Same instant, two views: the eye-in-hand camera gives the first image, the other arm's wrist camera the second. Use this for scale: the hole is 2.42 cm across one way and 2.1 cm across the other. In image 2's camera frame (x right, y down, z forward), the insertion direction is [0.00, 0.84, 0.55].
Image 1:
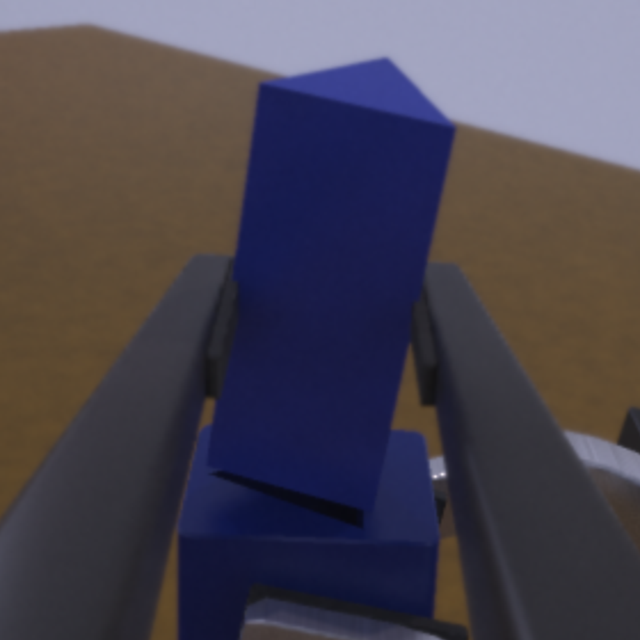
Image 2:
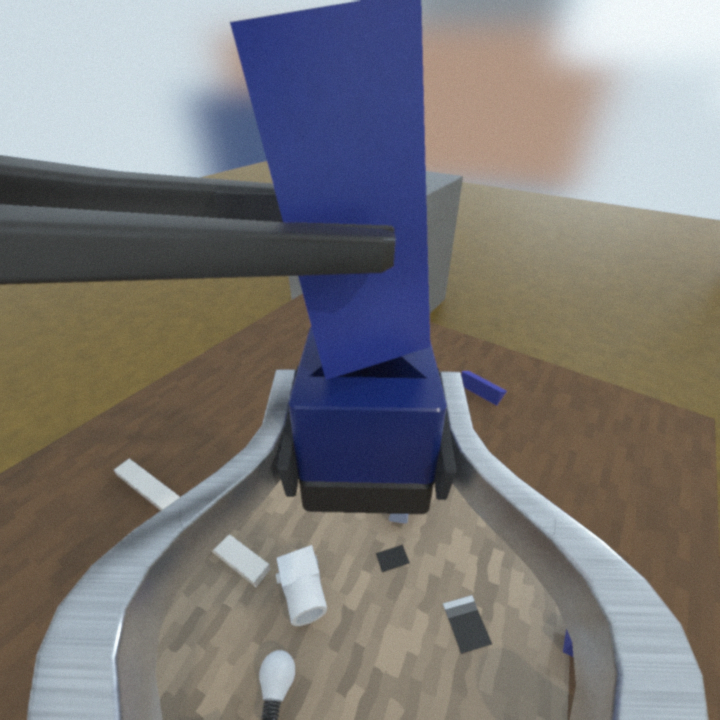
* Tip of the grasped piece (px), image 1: (300, 459)
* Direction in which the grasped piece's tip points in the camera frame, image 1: [-0.15, 0.89, 0.42]

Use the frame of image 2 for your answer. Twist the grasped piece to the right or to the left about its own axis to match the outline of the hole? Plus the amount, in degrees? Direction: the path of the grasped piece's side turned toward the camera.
Left, 18°
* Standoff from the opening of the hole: 3 mm
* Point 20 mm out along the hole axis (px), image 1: (315, 342)

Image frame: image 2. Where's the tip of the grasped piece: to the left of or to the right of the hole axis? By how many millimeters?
0 mm
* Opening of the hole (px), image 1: (310, 477)
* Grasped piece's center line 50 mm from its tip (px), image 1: (362, 118)
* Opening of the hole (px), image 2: (367, 358)
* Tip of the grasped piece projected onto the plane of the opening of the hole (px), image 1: (300, 476)
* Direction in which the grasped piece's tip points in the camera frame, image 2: [0.14, 0.76, 0.64]
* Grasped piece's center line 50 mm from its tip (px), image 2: (323, 51)

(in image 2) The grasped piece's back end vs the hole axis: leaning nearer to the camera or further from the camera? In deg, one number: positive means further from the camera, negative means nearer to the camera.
-7

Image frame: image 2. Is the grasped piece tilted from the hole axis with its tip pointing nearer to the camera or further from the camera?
Further
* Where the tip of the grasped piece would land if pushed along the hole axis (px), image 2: (368, 355)
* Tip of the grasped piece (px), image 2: (369, 345)

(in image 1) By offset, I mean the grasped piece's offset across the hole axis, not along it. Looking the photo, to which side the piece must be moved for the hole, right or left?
Right

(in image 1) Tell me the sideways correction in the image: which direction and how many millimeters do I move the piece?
Right, 1 mm
